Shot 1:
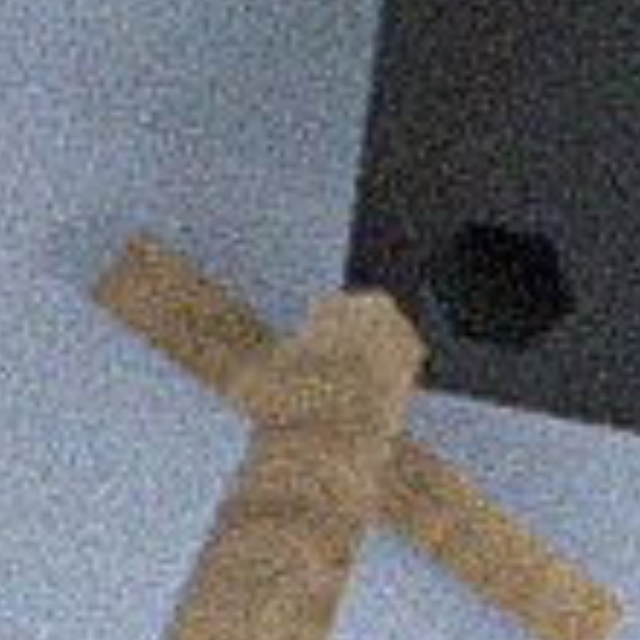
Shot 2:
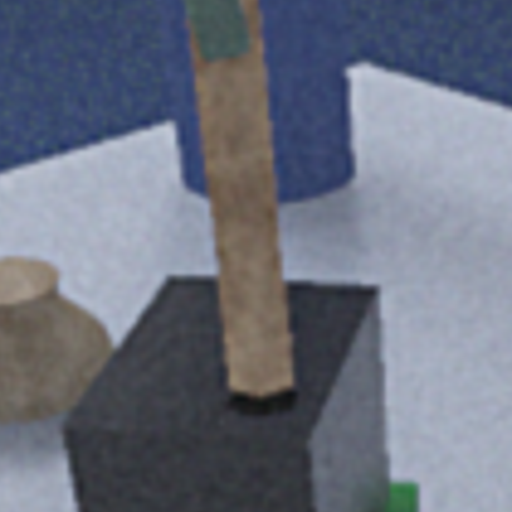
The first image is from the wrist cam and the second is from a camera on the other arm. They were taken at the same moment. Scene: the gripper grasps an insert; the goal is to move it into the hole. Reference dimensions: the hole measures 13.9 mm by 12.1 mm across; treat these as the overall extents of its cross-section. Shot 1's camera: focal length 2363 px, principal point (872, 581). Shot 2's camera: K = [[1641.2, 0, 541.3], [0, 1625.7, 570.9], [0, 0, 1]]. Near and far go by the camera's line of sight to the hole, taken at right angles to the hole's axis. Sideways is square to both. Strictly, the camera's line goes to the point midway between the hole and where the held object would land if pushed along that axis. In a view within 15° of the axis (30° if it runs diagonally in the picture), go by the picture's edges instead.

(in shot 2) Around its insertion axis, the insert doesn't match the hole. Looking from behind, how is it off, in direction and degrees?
Counter-clockwise by 14°
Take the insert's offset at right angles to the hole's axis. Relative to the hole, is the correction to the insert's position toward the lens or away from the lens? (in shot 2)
Away from the lens
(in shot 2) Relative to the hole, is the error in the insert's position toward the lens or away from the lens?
Toward the lens
